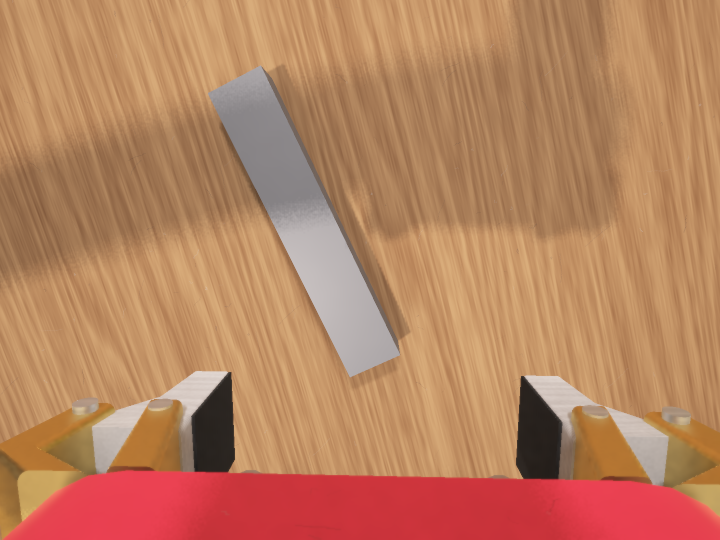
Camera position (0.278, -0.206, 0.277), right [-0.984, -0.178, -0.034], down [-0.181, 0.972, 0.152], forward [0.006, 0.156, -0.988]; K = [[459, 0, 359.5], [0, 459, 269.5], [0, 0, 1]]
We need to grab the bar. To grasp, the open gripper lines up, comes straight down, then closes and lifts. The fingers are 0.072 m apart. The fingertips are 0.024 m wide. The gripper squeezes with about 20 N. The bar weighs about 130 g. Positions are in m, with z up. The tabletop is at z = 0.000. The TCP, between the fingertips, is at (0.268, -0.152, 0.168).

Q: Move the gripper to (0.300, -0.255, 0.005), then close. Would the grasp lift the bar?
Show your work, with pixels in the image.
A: Open fingertips: (290, 106) and (416, 105)
Their height above the table: 0.005 m
Way in: a finger hits the bar at (282, 121).
Answer: No

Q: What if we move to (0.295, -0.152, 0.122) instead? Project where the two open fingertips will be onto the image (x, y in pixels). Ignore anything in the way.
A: (198, 342) and (401, 344)
